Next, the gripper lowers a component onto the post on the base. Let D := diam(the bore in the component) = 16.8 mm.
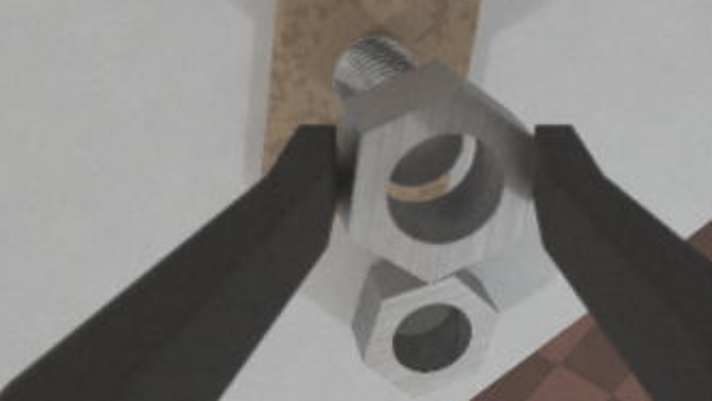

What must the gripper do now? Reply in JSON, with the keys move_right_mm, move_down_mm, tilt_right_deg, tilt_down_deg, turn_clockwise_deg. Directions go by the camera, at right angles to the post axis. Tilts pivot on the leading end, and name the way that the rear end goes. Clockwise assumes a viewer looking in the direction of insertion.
{"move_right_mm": 0.1, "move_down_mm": -0.1, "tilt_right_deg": 0, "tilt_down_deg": 0, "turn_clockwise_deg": 0}
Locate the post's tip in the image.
[417, 143]
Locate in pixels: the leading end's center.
[421, 151]
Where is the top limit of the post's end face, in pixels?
[416, 99]
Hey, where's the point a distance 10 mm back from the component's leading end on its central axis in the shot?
[439, 179]
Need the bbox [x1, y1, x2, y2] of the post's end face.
[370, 99, 462, 186]
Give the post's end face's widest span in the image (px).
95
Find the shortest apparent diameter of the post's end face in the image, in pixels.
84
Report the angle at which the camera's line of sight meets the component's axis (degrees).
28
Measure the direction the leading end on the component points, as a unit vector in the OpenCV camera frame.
[-0.26, -0.41, 0.87]
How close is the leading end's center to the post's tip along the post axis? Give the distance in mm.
2.9 mm
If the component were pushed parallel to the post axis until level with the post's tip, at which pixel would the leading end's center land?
[416, 144]
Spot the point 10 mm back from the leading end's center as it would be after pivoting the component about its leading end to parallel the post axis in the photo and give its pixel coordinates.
[439, 179]
